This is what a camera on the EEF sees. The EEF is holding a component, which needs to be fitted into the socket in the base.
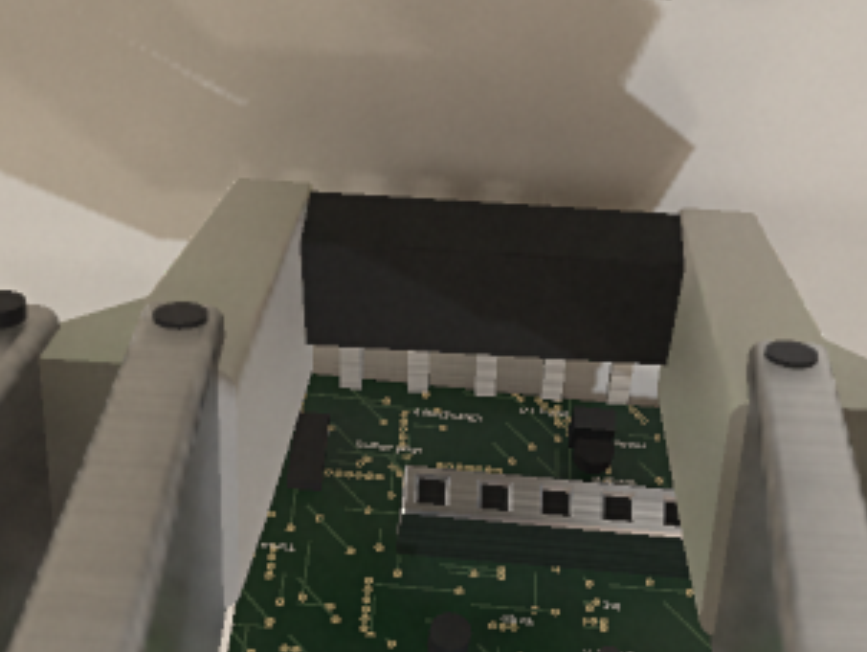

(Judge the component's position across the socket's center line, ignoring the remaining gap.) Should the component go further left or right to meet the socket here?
right
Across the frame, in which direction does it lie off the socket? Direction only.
left
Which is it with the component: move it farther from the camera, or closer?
Move it closer to the camera, 3.2 mm.
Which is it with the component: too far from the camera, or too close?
Too far from the camera, 3.2 mm.
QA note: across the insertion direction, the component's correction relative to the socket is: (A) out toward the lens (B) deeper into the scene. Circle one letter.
A
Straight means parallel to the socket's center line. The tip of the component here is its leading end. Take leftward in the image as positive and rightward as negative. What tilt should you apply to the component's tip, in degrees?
6°
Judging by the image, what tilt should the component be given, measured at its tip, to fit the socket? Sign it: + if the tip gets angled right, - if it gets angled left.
-6°
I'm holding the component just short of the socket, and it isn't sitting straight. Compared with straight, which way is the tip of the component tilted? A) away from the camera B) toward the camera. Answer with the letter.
B
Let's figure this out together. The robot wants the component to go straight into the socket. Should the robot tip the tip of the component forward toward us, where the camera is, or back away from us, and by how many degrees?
Back away from us, 8 degrees.
